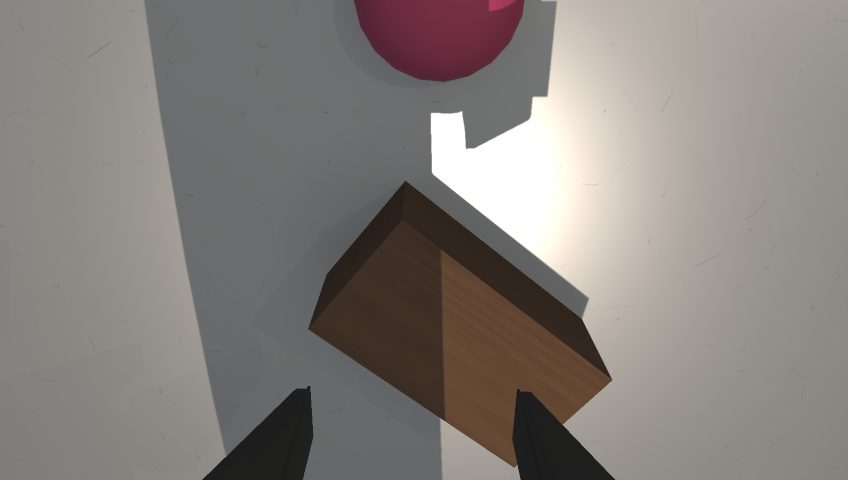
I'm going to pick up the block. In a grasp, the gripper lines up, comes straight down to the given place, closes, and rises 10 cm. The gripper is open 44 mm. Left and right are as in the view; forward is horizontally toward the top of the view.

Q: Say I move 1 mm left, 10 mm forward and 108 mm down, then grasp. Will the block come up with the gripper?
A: No

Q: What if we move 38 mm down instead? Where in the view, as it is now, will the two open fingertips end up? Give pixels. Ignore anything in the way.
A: (335, 322) and (494, 325)

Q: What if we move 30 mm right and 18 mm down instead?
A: (446, 363) and (625, 366)
